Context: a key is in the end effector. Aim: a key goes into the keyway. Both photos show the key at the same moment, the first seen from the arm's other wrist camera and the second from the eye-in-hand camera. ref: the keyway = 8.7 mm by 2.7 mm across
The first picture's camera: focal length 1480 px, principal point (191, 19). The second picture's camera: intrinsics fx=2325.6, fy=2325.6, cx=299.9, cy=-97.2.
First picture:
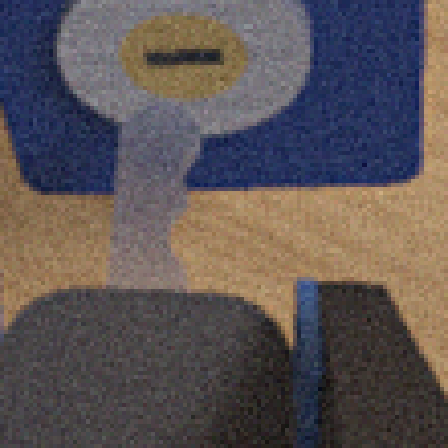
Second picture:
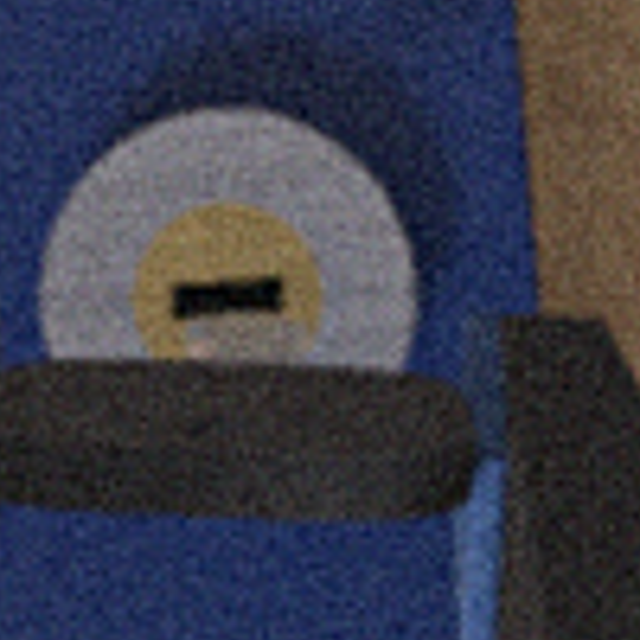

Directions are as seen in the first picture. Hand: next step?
Twist the key 6° counterclockwise, as seen from its back end. Move the key 1.9 mm right and 1.1 mm to the far side. Then slide it straight in.
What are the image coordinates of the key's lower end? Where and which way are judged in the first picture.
(162, 109)
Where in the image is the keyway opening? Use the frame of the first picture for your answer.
(183, 57)
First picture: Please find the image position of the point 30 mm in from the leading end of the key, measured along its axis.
(145, 362)
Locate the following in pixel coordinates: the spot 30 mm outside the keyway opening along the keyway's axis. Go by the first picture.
(170, 291)
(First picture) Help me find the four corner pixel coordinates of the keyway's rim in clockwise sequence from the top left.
(143, 50), (221, 47), (223, 64), (146, 67)
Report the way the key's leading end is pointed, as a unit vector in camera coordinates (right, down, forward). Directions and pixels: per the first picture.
[0.04, -0.73, 0.68]
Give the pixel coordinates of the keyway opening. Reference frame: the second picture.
(227, 297)
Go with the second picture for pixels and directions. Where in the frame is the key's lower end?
(247, 331)
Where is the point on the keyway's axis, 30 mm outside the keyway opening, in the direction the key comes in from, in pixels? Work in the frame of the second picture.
(204, 363)
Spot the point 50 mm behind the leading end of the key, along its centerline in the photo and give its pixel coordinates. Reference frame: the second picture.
(210, 482)
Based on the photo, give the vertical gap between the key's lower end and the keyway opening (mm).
8.5 mm
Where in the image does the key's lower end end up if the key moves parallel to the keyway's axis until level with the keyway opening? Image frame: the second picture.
(252, 314)
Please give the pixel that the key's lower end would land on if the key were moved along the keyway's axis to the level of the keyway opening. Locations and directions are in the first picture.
(166, 49)
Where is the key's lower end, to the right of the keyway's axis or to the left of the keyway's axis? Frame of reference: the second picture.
right
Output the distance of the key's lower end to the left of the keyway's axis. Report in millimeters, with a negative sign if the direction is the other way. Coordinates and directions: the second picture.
-1.8
